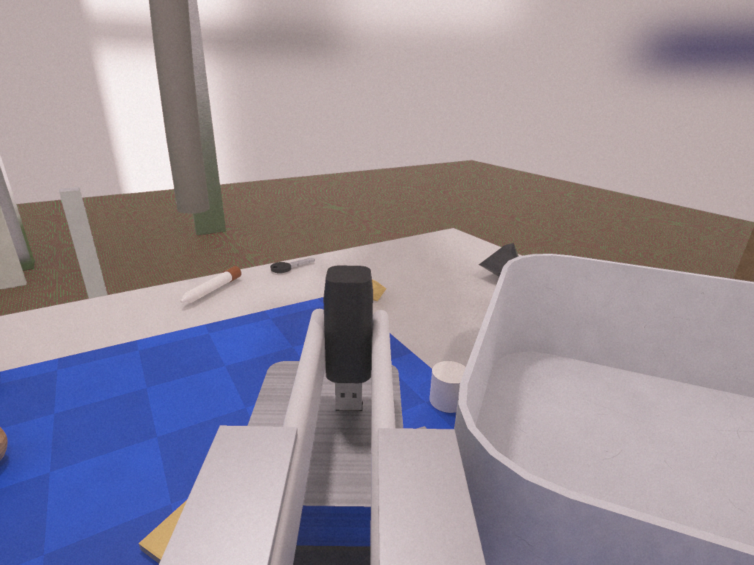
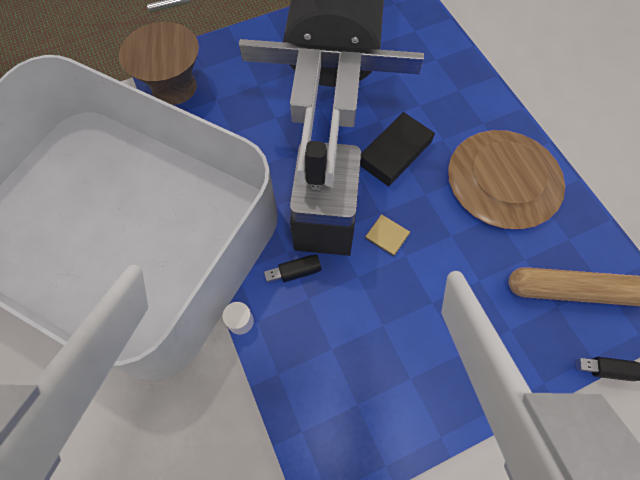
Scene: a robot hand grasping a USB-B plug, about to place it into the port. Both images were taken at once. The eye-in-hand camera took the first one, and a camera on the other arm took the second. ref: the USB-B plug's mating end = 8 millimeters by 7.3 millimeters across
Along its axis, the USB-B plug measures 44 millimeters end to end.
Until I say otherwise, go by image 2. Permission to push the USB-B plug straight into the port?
Yes. It's lined up and straight, so slide it straight in.
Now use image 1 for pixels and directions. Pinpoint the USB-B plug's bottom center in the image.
(349,402)
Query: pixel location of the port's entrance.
(349,402)
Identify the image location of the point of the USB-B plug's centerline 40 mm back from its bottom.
(348,286)
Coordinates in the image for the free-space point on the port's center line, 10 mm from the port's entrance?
(349,376)
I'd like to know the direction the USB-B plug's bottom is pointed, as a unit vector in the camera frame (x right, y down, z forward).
[-0.02, 0.90, 0.43]
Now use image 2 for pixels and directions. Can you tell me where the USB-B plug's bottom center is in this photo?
(316,186)
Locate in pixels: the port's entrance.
(316,186)
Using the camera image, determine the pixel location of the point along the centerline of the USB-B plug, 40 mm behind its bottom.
(315,152)
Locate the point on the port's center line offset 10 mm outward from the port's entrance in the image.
(316,178)
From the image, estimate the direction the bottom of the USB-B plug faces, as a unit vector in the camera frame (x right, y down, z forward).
[0.00, 0.40, 0.92]
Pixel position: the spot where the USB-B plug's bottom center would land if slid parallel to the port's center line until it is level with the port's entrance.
(316,186)
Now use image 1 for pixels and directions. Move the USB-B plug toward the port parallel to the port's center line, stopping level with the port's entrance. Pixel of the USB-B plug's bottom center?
(349,402)
